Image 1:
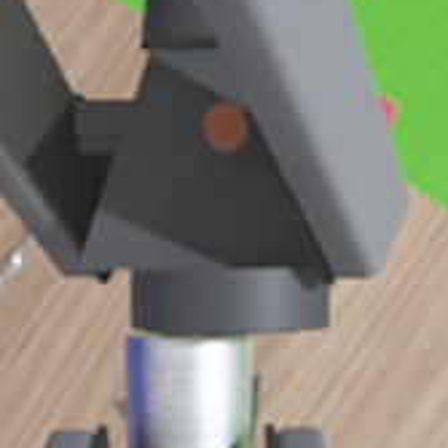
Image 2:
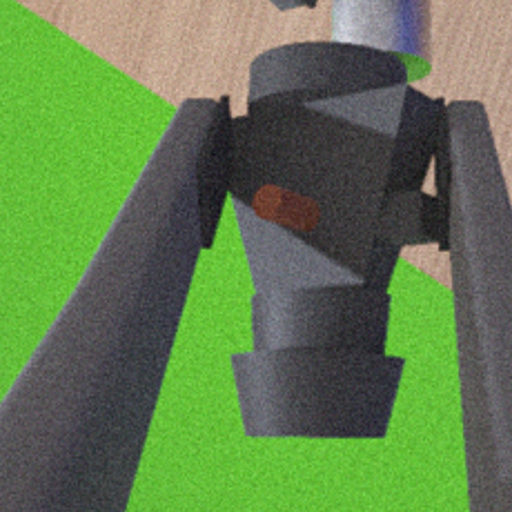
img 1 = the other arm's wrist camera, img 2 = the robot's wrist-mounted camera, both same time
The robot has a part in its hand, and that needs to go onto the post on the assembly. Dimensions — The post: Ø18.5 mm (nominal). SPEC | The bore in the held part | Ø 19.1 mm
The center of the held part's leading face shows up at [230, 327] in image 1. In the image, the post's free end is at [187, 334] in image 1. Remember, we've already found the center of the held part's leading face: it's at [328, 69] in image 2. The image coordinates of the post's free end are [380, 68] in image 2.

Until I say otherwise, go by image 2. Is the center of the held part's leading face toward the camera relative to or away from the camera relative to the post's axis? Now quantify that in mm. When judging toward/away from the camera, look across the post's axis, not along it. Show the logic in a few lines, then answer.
Image 2: leading end at [328, 69], post at [380, 68]
Image 1: leading end at [230, 327], post at [187, 334]
Let g be the gap along the axis, d the offset away from image 2's camera, and s the offset to the right in image 2
s ≈ -9.3 mm
In image 2 it looks 0.3 mm out along the axis: 0.94 g + 0.35 d + 0.01 s = 0.3
In image 1 it looks 6.1 mm across the axis (right is positive): 0.6 d - 0.8 s = 6.1
Solving: g = 1.2 mm, d = -2.2 mm
Final answer: Toward, 2.2 mm

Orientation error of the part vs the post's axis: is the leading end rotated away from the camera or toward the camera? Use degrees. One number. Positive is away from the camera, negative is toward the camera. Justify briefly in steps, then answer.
If it were straight, the part would be seen about 70° from end-on
It's seen about 70° from end-on
Its tail end leans 70 - 70 = 0°
Final answer: 0
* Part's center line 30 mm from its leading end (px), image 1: [228, 113]
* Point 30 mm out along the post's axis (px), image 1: [184, 128]
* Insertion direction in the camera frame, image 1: [0.01, 1.00, 0.05]
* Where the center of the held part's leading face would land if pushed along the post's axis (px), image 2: [329, 62]
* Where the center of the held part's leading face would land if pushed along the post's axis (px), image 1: [230, 337]
